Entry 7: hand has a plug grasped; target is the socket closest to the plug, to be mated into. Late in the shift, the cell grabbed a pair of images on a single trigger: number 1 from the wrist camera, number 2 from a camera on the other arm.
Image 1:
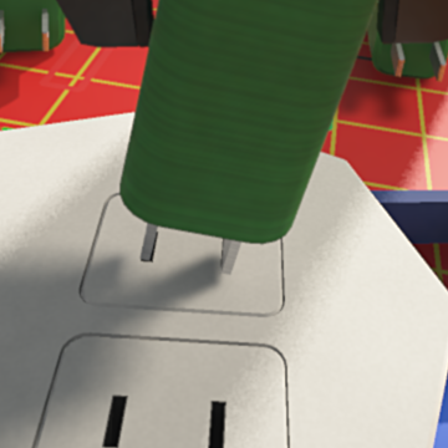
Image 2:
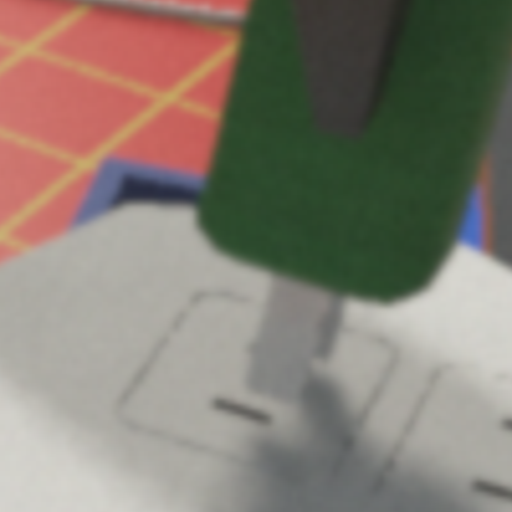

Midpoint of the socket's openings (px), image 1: [188, 248]
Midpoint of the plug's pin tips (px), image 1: [187, 252]
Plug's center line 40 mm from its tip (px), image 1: [248, 41]
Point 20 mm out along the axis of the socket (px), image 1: [196, 149]
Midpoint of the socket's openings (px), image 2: [259, 381]
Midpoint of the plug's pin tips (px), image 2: [287, 374]
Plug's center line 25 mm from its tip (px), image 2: [343, 171]
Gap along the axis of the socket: 2.1 mm
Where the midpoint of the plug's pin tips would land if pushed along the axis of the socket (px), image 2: [284, 390]
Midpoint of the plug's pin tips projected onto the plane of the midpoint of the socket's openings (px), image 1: [186, 262]
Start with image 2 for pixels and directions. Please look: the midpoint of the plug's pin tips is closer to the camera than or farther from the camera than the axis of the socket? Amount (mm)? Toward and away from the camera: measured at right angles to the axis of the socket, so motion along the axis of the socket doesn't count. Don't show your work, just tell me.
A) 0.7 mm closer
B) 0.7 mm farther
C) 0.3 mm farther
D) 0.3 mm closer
A
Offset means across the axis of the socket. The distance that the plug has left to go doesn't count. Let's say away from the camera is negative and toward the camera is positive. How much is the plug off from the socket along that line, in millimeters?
+0.7 mm
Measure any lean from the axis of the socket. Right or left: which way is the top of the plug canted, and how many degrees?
Right, 4 degrees
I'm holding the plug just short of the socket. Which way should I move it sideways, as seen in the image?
Left.
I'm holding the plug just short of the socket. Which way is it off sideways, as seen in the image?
Right.
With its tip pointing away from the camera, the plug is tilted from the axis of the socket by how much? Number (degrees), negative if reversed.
-8
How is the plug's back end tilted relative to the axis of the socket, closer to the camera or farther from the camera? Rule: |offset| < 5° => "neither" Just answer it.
Farther
